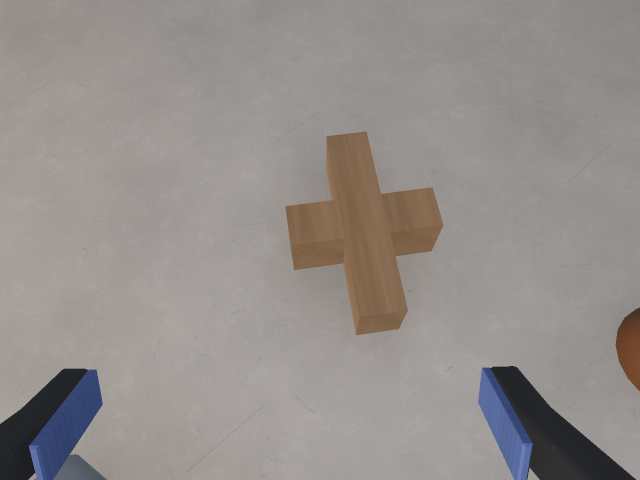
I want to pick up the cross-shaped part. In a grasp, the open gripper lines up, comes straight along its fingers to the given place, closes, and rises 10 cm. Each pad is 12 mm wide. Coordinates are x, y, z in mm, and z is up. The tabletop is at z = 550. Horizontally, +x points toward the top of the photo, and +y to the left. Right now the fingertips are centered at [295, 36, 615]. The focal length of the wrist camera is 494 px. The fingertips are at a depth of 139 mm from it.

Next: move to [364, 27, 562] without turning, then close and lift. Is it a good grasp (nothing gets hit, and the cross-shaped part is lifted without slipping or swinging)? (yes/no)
yes

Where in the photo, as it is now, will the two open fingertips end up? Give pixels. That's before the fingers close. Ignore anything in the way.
[200, 246] and [444, 244]

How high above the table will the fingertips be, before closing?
12 mm
